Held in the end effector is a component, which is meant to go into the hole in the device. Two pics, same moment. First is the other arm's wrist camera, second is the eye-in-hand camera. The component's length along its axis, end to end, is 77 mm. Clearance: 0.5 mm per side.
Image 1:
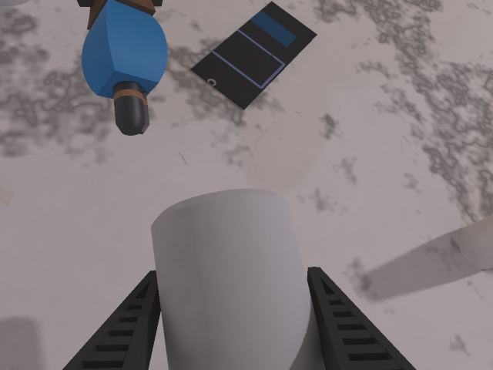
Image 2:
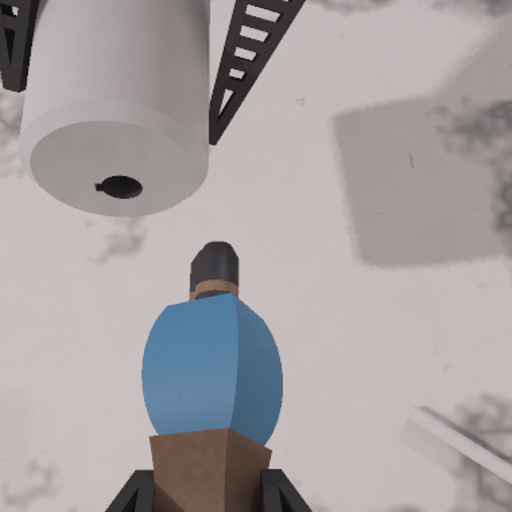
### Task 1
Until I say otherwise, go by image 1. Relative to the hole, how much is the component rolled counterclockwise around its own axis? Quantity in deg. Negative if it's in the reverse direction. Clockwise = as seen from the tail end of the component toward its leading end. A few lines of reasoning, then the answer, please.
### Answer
Across its leading end, its midline runs from [120, 129] to [141, 133]
Matched to the hole, that would run from [119, 131] to [143, 130]
So it's rolled about 29° counterclockwise
=> 29

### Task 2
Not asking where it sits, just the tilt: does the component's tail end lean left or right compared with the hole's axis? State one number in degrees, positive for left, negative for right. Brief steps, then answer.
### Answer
Leading end at [131, 131]
30 mm back along its center line: [122, 32]
If it were straight, that would be at [119, 32]
The difference has a component of 2.8 px right
At about 3.79 px/mm, that's 2.8 / 3.79 = 0.7 mm
Its tail end leans asin(0.7 / 30) = 1° that way, so its leading end points left
=> -1

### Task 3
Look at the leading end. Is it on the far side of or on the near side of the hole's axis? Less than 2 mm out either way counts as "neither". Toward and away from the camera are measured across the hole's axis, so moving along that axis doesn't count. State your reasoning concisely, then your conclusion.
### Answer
Image 1: leading end at [131, 131], hole at [213, 215]
Image 2: leading end at [218, 248], hole at [121, 187]
Let g be the gap along the axis, d the offset away from image 1's camera, and s the offset to the right in image 1
s ≈ -17.9 mm
In image 1 it looks 24.3 mm out along the axis: 0.97 g - 0.25 d - 0.02 s = 24.3
In image 2 it looks 8.7 mm out along the axis: 0.83 g + 0.55 d + 0.03 s = 8.7
Solving: g = 20.9 mm, d = -14.7 mm
=> near side

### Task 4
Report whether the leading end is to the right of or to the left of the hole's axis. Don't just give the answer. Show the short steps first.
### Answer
Leading end at [131, 131], hole at [213, 215]
Gap along the axis ≈ 20.8 mm
Pushed straight in, it lands at [140, 210]
Its miss has a component of 71.0 px left
Scale that way ≈ 3.97 px/mm
Offset = 71.0 / 3.97 = 17.9 mm
=> left

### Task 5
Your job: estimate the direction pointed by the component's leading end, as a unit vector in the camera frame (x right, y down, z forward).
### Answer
[0.17, 0.94, -0.30]

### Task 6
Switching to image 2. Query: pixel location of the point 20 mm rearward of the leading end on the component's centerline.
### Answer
[215, 357]

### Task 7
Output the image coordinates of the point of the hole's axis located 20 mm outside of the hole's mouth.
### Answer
[116, 276]

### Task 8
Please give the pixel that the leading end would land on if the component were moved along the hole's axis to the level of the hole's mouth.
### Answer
[218, 148]

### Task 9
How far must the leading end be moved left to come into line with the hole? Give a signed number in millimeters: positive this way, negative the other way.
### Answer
18.1

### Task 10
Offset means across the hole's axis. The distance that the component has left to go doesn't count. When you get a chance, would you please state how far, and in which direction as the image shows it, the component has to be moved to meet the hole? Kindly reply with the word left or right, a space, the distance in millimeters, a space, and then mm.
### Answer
left 18.1 mm
